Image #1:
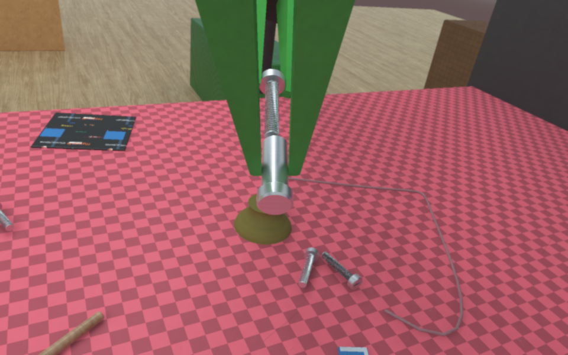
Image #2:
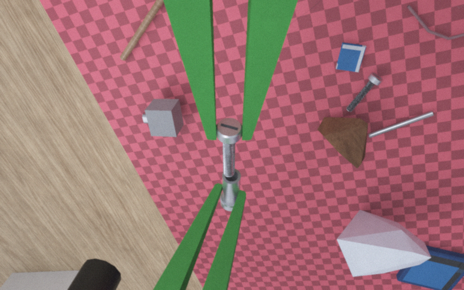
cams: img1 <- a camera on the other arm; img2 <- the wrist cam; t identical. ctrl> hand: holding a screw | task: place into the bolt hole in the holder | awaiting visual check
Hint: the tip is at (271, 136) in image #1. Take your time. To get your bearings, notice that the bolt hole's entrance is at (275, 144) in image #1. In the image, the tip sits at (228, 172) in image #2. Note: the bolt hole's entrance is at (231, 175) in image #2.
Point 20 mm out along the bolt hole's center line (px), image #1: (275, 110)
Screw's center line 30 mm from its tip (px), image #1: (272, 88)
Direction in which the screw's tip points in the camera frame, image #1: [0.01, 0.76, -0.65]
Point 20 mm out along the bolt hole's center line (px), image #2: (232, 153)
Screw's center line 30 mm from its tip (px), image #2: (229, 136)
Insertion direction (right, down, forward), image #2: [-0.01, 0.59, 0.81]
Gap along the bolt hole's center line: 3.6 mm
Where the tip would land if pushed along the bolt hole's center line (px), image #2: (228, 176)
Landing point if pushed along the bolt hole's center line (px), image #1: (271, 143)
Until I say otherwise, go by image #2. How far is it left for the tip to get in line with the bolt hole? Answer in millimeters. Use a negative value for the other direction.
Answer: -1.4
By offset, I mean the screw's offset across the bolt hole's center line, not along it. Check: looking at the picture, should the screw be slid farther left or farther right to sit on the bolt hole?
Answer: Farther right
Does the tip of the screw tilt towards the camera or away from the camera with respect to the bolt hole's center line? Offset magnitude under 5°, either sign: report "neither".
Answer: neither
